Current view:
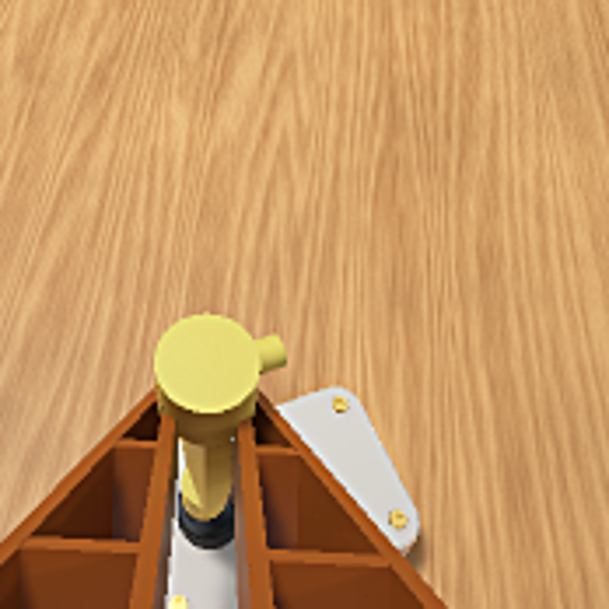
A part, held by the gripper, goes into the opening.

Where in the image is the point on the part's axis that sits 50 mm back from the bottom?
[206, 394]
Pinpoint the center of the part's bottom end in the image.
[203, 496]
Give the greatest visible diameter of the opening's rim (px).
52 px
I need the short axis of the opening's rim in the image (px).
49 px
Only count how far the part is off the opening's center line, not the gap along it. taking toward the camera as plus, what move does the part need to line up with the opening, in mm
-1.4 mm
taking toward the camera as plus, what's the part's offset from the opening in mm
+1.4 mm
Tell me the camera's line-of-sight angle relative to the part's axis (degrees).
19°
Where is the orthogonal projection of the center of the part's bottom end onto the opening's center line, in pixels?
[210, 490]
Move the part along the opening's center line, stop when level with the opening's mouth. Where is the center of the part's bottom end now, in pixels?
[203, 511]
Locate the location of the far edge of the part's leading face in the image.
[204, 474]
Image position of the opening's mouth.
[209, 505]
